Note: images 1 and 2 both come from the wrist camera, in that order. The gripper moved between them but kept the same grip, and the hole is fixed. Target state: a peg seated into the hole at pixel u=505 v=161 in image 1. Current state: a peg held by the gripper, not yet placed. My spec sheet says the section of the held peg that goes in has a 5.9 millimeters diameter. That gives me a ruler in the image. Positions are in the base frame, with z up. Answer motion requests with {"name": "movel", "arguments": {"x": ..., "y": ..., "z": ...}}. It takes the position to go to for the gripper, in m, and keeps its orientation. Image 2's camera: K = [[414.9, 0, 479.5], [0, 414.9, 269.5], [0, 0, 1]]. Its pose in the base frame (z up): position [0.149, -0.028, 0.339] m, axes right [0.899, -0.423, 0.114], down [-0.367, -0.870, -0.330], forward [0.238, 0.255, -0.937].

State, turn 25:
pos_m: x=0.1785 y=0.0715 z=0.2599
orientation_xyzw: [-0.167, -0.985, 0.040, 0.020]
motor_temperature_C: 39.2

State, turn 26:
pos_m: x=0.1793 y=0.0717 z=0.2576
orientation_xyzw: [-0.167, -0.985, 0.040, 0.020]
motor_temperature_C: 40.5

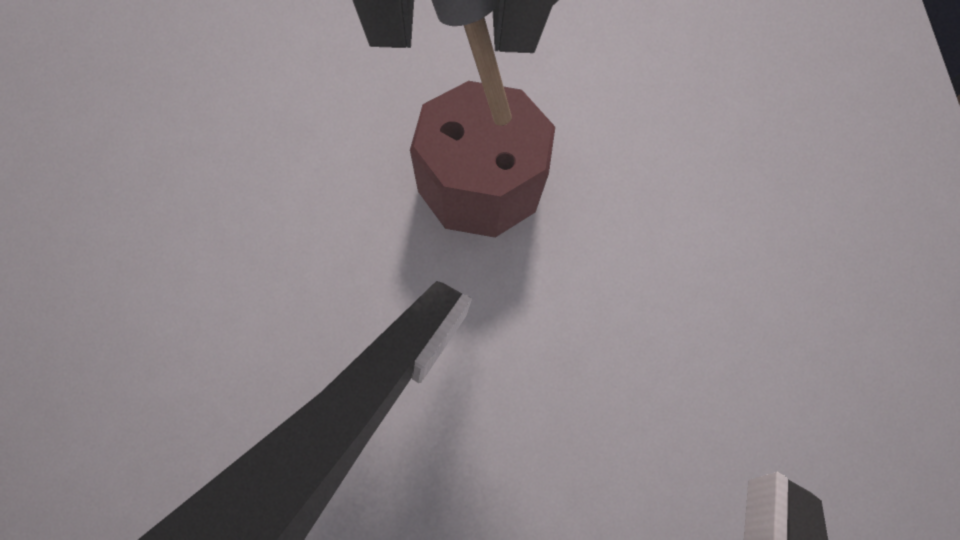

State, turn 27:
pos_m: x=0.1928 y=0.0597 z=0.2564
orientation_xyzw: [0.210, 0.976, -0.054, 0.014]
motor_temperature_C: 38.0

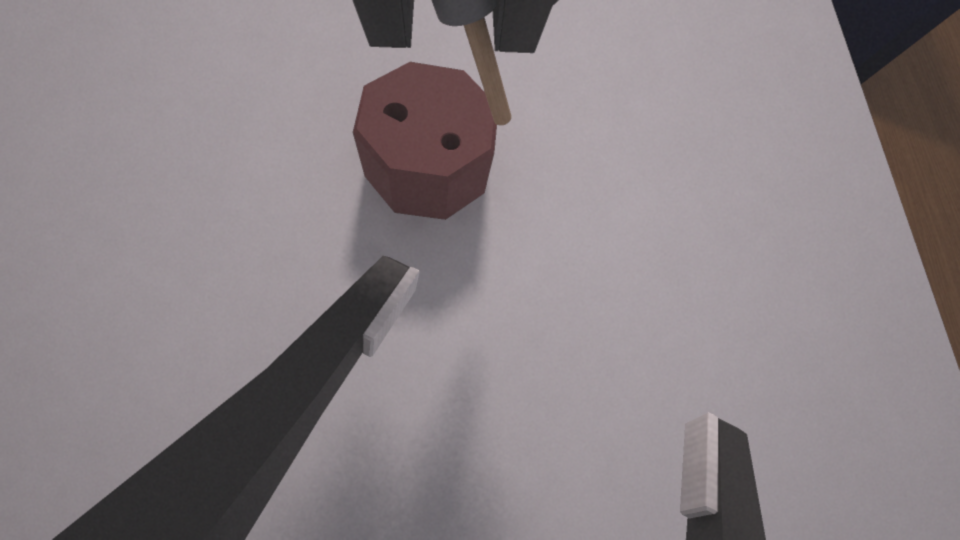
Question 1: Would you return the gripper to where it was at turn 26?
{"name": "movel", "arguments": {"x": 0.1793, "y": 0.0717, "z": 0.2576}}
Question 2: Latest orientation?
[0.210, 0.976, -0.054, 0.014]
